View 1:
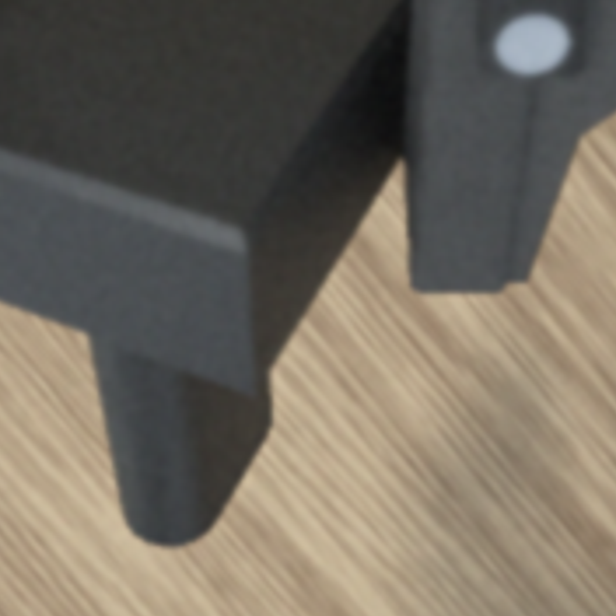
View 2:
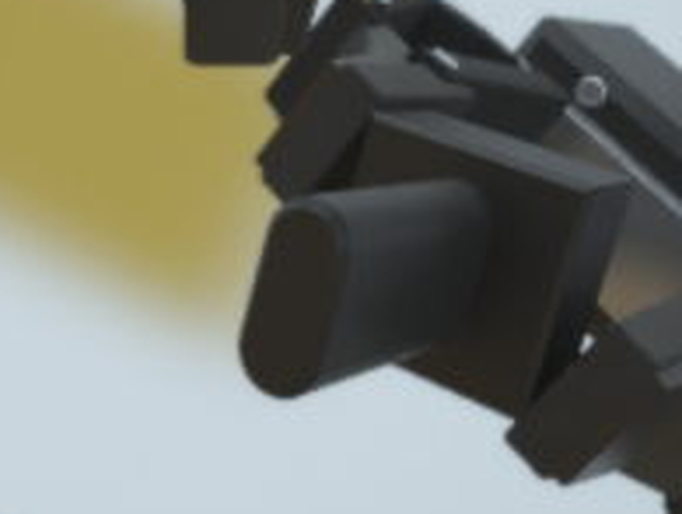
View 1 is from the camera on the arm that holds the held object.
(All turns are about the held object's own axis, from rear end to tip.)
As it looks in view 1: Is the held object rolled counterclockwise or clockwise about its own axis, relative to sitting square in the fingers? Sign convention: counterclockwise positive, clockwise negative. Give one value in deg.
-24
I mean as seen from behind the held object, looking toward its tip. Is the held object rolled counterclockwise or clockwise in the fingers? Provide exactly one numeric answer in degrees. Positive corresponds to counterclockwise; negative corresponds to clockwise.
-24
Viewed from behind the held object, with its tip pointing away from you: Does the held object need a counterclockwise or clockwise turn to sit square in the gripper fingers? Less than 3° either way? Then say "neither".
Counterclockwise
